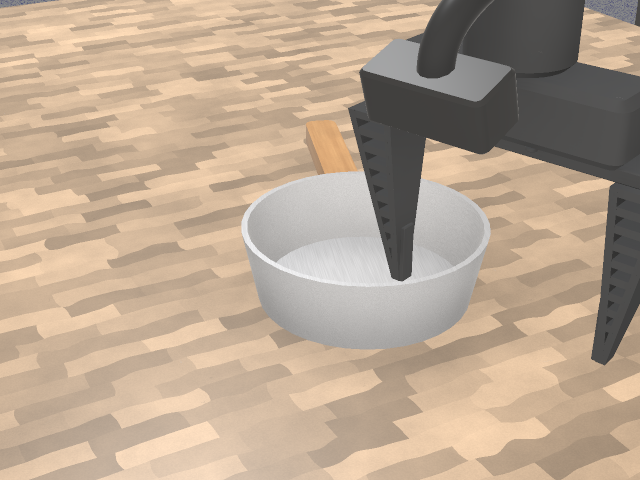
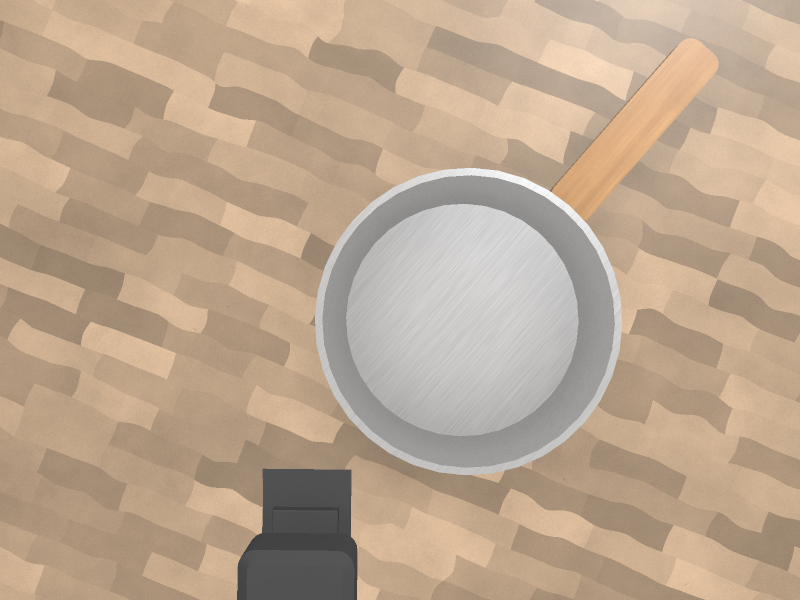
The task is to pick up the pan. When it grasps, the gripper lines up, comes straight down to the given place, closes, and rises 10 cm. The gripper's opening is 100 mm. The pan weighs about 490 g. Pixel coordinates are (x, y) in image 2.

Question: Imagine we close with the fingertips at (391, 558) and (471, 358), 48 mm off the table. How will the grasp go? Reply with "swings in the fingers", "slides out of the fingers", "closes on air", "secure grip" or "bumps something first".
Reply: closes on air
